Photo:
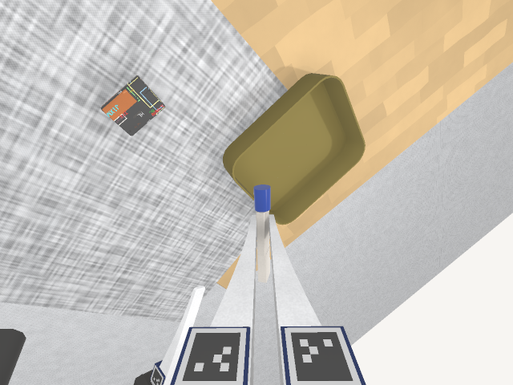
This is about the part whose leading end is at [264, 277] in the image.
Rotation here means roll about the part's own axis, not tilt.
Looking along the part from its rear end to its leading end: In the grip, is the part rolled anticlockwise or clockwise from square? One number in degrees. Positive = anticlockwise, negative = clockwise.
-15
